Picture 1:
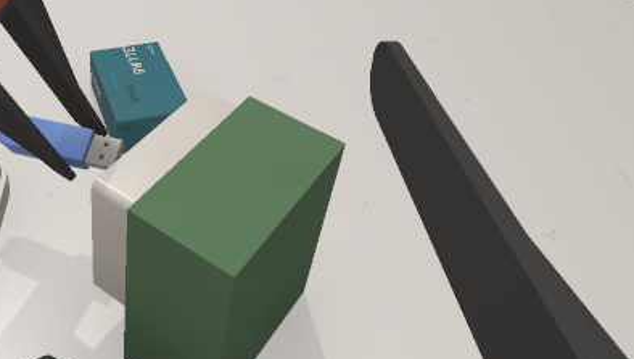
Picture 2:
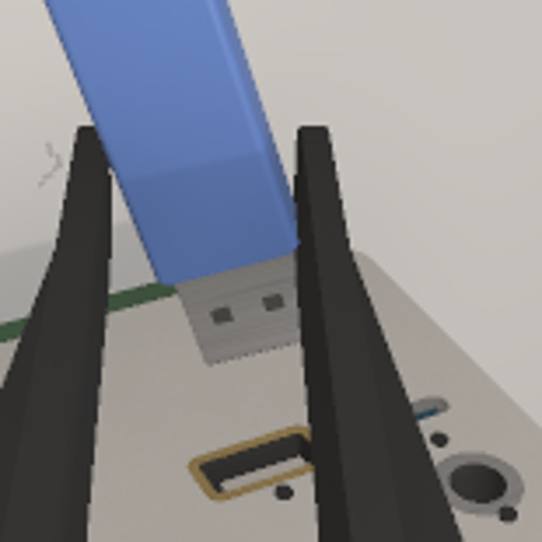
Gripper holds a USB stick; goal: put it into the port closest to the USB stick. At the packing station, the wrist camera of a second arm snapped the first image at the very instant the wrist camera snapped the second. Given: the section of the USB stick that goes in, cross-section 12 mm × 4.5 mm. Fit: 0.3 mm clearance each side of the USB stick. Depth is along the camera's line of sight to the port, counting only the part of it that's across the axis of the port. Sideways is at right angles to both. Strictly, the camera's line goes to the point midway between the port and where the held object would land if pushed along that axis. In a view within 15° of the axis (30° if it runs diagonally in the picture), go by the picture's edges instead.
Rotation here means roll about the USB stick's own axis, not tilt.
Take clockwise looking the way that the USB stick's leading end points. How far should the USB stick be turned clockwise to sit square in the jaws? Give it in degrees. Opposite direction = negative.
0

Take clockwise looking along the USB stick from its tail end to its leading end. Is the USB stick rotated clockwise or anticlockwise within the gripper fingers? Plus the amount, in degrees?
0°

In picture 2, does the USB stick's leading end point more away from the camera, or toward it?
away
